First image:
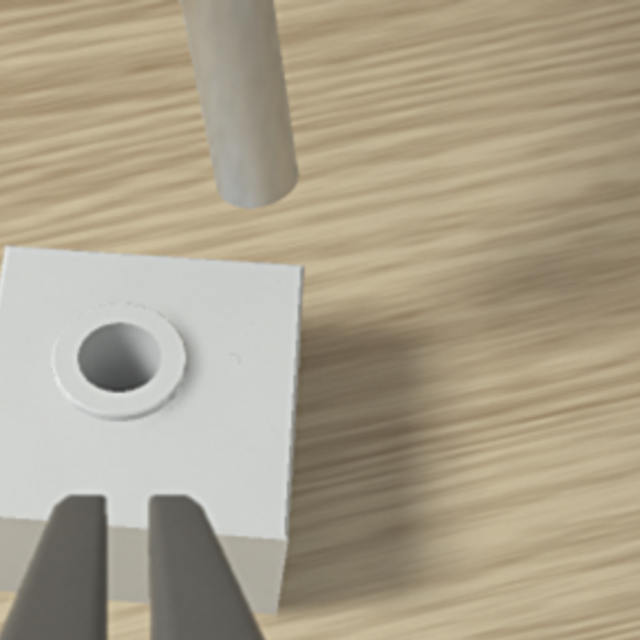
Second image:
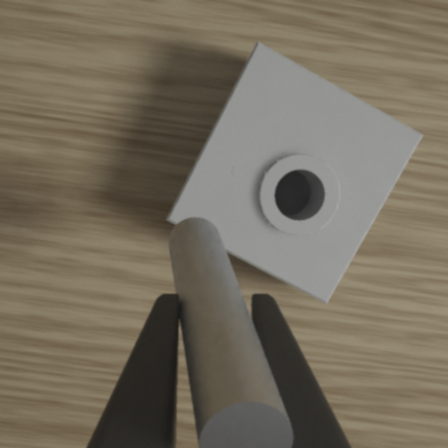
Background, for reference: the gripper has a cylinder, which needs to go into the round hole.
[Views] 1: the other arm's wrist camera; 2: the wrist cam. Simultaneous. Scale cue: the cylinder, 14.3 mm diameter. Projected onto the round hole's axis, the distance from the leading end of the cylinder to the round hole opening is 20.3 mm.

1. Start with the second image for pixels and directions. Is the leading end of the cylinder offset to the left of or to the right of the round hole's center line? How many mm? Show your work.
Tip at [194, 242], round hole at [299, 195]
Gap along the axis ≈ 20.3 mm
Pushed straight in, it lands at [195, 235]
Its miss has a component of 103.9 px to the left
Scale that way ≈ 3.33 px/mm
Offset = 103.9 / 3.33 = 31.2 mm
Answer: 31.2 mm left
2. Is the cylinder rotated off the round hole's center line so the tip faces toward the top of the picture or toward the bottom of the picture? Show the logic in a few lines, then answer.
Tip at [194, 242]
50 mm back along its center line: [215, 324]
If it were straight, that would be at [192, 268]
The difference has a component of 58.0 px toward the bottom of the picture
At about 4.91 px/mm, that's 58.0 / 4.91 = 11.8 mm
Its tail end leans asin(11.8 / 50) = 14° that way, so its tip points toward the top of the picture
Answer: Up
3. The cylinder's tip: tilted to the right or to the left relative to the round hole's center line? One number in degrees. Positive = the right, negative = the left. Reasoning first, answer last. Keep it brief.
Tip at [194, 242]
50 mm back along its center line: [215, 324]
If it were straight, that would be at [192, 268]
The difference has a component of 23.7 px to the right
At about 4.99 px/mm, that's 23.7 / 4.99 = 4.7 mm
Its tail end leans asin(4.7 / 50) = 5° that way, so its tip points to the left
Answer: -5
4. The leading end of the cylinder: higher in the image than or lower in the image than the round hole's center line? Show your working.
Tip at [194, 242], round hole at [299, 195]
Gap along the axis ≈ 20.3 mm
Pushed straight in, it lands at [195, 235]
Its miss has a component of 40.4 px toward the bottom of the picture
Scale that way ≈ 3.37 px/mm
Offset = 40.4 / 3.37 = 12.0 mm
Answer: Lower
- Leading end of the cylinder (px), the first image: [257, 180]
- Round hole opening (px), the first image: [119, 357]
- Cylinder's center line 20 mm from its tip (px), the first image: [241, 85]
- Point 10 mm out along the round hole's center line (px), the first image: [118, 324]
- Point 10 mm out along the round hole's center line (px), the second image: [304, 196]
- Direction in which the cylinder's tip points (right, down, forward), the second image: [-0.10, -0.42, 0.90]
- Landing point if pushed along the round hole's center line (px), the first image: [251, 253]
